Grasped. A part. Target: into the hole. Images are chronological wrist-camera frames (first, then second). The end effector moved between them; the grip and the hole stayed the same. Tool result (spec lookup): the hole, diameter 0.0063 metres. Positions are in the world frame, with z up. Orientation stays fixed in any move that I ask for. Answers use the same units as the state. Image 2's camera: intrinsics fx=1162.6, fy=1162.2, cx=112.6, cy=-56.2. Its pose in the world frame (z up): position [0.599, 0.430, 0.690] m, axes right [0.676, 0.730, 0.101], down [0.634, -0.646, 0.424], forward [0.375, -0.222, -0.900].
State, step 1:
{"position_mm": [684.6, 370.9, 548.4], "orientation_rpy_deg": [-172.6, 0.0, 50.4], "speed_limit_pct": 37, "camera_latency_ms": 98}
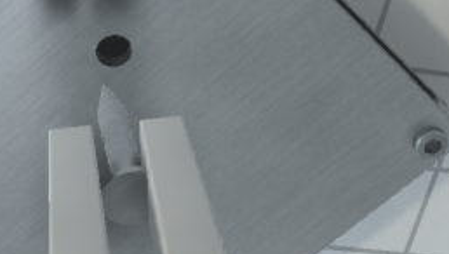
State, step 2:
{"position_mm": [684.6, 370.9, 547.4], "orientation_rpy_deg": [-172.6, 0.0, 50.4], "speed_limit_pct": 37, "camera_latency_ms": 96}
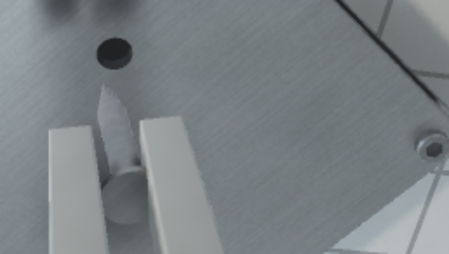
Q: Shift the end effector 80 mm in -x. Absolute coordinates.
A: [604.6, 370.9, 547.4]
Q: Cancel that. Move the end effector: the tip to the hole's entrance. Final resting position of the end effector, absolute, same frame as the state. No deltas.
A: [686.3, 372.9, 537.7]
